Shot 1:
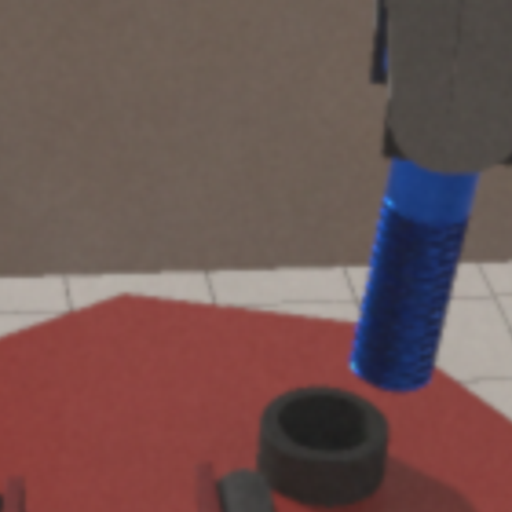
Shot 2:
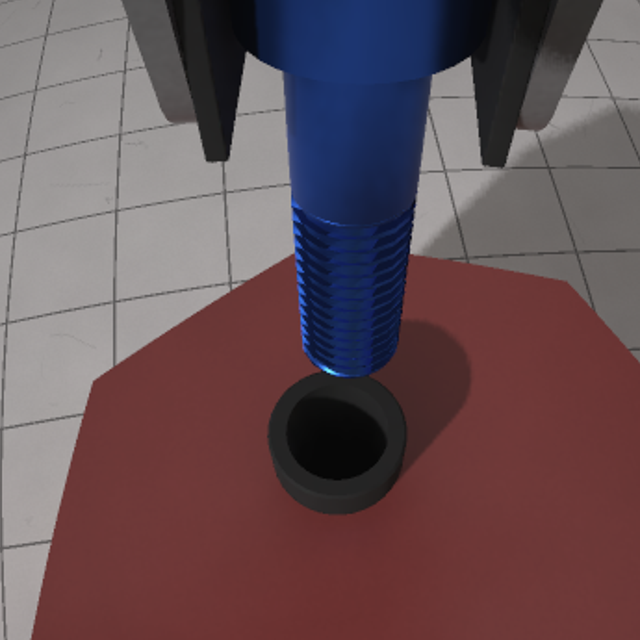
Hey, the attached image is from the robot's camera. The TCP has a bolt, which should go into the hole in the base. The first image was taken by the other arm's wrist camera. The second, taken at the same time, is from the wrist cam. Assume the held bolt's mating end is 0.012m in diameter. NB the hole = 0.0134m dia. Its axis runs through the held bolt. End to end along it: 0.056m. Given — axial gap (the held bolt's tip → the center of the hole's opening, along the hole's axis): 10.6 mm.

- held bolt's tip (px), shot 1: (390, 369)
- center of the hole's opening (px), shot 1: (325, 422)
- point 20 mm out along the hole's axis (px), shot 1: (338, 303)
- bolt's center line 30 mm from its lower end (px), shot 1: (432, 182)
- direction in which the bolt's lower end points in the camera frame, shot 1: [-0.15, 0.85, 0.51]
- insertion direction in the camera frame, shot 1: [-0.07, 0.86, 0.51]
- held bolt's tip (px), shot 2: (350, 338)
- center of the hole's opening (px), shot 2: (337, 431)
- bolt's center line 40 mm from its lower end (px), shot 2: (357, 72)
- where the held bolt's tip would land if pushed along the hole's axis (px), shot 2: (349, 376)
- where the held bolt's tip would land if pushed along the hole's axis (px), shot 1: (382, 431)
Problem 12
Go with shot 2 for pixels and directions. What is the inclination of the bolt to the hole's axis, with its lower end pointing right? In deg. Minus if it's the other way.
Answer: 0
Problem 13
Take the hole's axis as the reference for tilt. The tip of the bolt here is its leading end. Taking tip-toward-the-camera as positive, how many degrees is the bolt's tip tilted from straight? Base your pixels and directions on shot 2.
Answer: 4 degrees
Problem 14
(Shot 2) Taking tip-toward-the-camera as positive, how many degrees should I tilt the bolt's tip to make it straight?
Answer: -4 degrees
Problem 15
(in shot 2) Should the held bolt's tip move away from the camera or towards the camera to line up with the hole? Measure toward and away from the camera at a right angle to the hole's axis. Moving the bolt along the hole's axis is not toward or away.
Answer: towards
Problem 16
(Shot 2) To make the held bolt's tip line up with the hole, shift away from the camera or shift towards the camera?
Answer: towards
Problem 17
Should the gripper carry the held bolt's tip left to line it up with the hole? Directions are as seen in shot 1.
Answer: yes
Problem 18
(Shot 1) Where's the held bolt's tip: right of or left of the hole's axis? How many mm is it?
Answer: right, 8 mm
